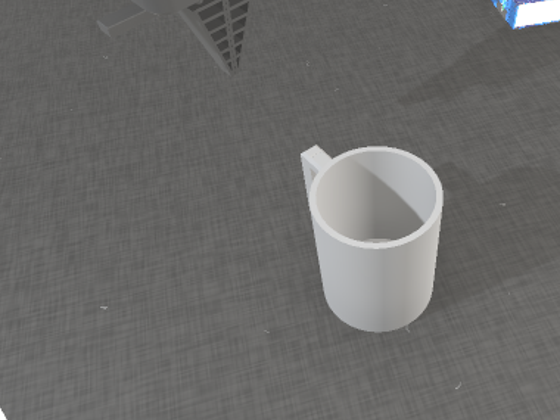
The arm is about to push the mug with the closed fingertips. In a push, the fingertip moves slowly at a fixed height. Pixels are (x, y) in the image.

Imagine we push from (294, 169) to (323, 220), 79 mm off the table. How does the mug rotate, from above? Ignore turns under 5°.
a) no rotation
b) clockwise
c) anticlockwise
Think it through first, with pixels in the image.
In the image, it goes mostly down.
The center of mass is at (370, 241). Projected to the push's height, it's at (368, 197).
The push's line passes left of the center of mass.
Pushing down, left of the center of mass, turns it counterclockwise.
Answer: c
